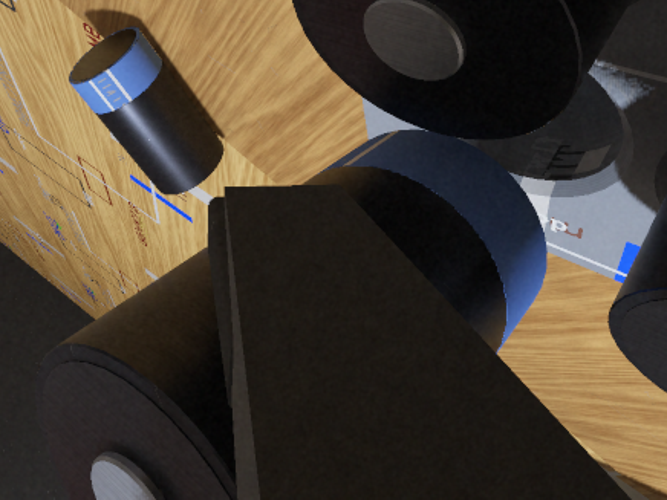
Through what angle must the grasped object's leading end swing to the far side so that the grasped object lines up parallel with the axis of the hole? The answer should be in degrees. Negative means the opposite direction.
-27
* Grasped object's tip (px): (429, 231)
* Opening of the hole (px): (502, 118)
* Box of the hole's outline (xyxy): [407, 39, 618, 189]
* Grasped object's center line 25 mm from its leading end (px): (343, 313)
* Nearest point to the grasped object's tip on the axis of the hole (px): (429, 232)
